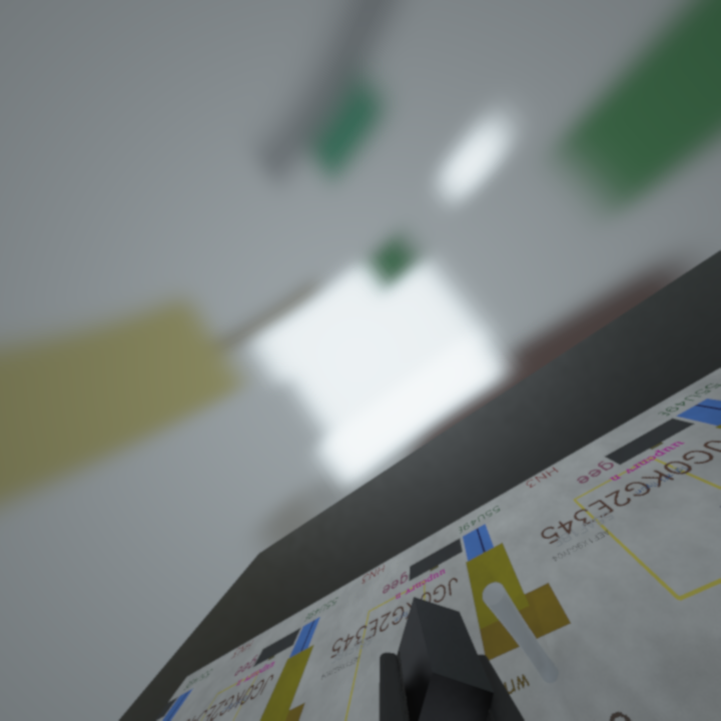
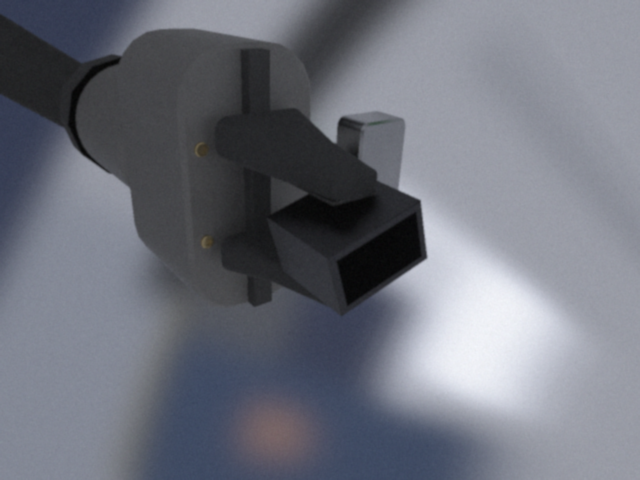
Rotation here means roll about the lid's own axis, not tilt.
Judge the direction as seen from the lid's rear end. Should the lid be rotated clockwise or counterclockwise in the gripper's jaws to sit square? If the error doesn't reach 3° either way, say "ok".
Counterclockwise
